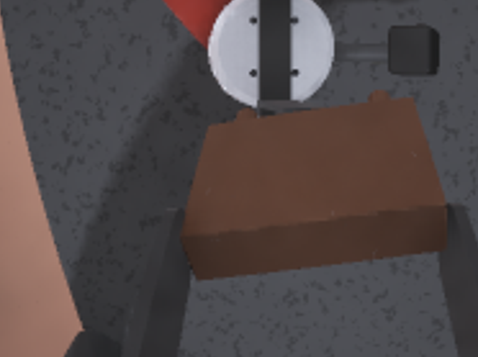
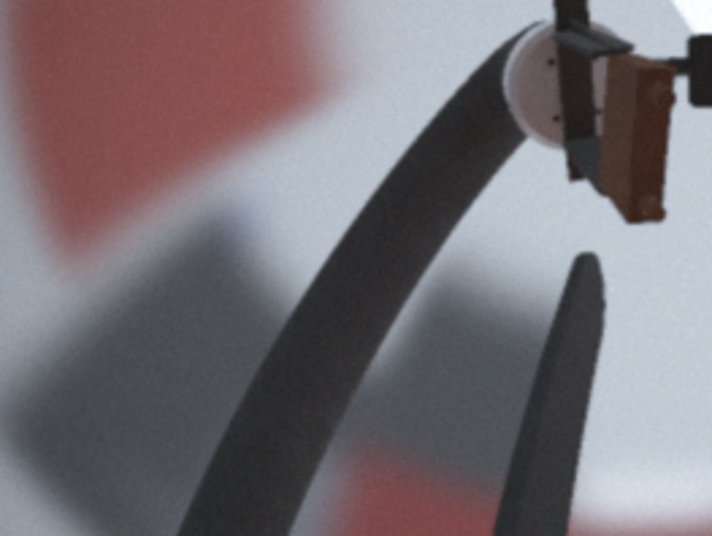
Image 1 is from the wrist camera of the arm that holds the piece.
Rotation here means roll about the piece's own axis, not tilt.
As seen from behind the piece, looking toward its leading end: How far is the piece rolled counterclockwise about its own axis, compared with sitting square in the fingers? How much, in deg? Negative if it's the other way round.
+8

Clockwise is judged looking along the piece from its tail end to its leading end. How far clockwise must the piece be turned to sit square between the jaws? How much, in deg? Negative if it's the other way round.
+8

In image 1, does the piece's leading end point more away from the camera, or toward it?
Away
